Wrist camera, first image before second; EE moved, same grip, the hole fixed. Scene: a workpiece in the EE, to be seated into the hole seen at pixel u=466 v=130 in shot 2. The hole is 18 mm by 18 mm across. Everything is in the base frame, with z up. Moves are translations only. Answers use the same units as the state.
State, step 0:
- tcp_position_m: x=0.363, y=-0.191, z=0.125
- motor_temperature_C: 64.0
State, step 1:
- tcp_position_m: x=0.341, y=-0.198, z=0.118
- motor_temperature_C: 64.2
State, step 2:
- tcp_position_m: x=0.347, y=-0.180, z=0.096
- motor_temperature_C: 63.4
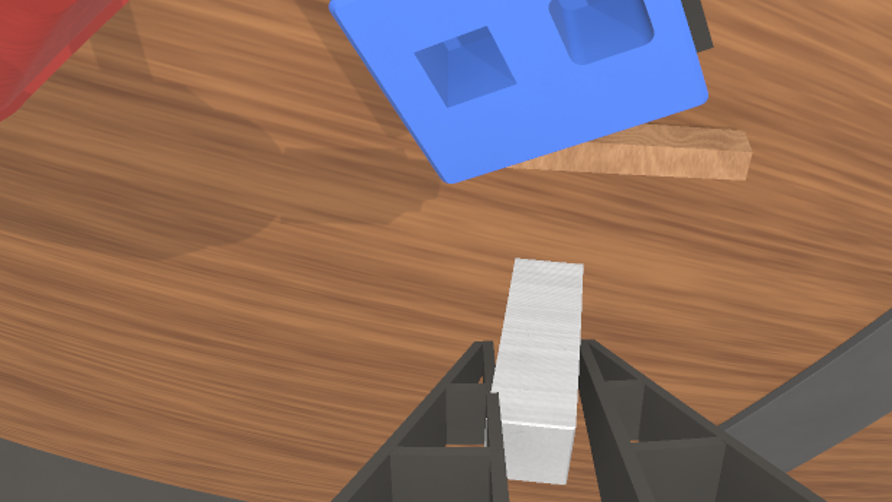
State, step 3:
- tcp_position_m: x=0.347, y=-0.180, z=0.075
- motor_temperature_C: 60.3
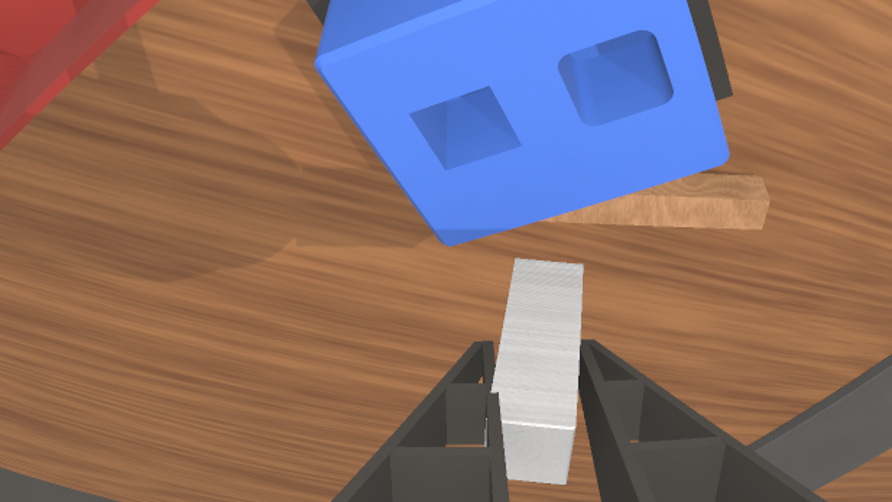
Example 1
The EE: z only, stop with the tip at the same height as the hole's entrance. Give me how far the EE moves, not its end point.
x=0.000, y=0.000, z=-0.012
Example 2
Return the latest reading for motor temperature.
60.3 C
